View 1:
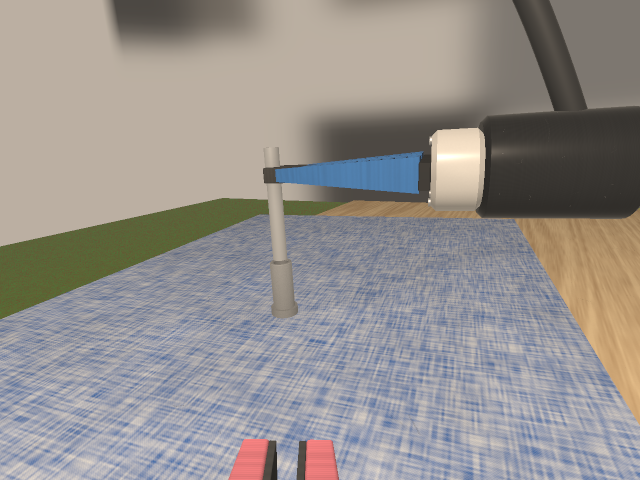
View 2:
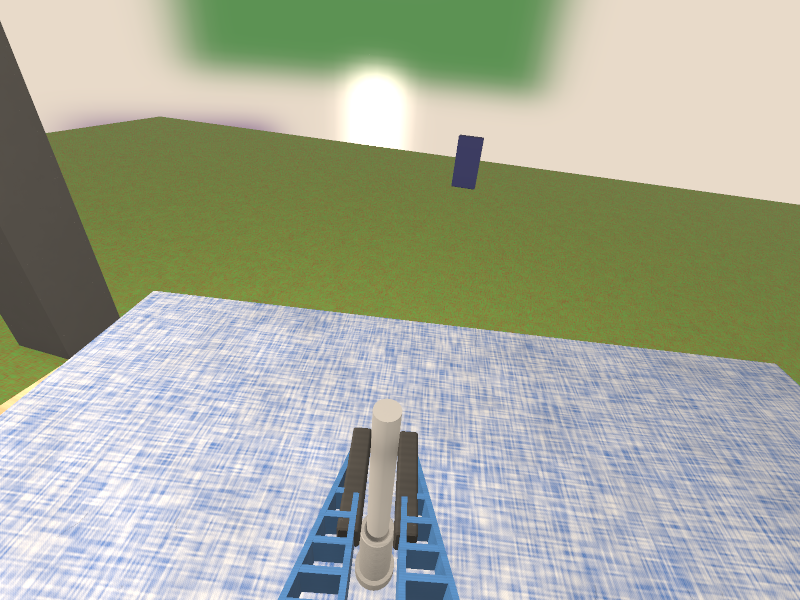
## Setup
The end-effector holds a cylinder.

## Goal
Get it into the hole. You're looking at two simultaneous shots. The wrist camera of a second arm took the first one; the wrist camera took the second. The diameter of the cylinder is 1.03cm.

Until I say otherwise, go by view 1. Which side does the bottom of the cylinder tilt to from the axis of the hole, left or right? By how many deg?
0°
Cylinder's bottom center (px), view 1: [280, 258]
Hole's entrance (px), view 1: [280, 261]
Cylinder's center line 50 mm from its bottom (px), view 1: [274, 190]
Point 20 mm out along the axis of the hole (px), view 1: [278, 235]
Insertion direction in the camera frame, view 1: [0.05, 0.96, 0.26]
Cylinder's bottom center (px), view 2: [377, 525]
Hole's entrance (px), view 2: [377, 528]
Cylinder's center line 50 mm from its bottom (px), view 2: [383, 460]
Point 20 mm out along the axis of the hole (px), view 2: [379, 505]
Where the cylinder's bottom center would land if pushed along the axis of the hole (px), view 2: [377, 528]
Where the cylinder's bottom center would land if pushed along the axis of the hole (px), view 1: [280, 261]
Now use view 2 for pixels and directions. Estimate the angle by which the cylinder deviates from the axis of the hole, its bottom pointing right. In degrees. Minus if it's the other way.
0
